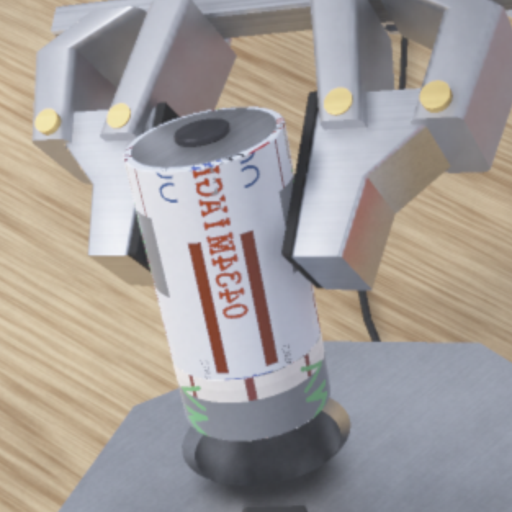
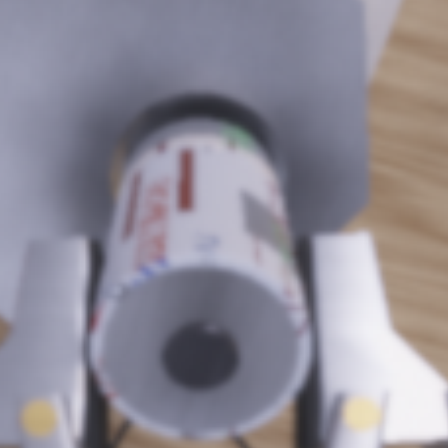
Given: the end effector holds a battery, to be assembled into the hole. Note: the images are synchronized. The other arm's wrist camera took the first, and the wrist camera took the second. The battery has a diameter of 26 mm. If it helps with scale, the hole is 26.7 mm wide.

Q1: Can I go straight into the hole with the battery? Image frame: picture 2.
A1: Yes. It's lined up and straight, so slide it straight in.
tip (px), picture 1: [257, 400]
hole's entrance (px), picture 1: [264, 434]
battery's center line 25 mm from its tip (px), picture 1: [231, 276]
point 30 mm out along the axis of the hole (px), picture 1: [234, 288]
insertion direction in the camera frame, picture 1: [0.24, 0.84, 0.49]
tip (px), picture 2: [199, 193]
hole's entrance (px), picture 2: [198, 177]
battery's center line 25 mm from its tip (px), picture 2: [199, 259]
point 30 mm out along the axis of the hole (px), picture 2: [199, 251]
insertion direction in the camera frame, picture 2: [0.01, -0.40, 0.92]
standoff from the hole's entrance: 0.73 cm
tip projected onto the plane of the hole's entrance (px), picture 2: [199, 177]
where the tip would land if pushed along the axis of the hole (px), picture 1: [264, 434]
